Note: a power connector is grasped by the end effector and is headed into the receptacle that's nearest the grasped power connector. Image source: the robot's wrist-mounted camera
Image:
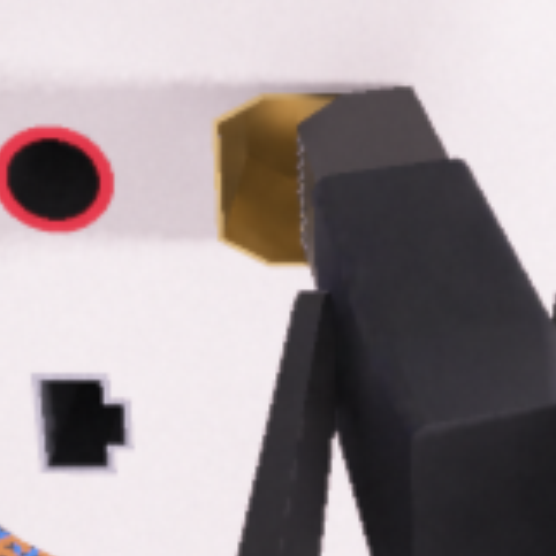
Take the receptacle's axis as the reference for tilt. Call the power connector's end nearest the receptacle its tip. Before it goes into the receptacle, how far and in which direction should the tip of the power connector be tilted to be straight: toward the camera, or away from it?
3.3° toward the camera
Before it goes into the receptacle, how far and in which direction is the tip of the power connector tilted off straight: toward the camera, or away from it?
3.3° away from the camera
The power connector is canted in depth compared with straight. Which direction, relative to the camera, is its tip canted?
Away from the camera
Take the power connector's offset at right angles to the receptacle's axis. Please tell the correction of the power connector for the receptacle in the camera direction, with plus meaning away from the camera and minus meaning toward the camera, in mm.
+3.7 mm
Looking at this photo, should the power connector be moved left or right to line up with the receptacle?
It should be moved left.
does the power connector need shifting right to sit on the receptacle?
no
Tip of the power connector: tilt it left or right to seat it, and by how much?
Right by 15.3°
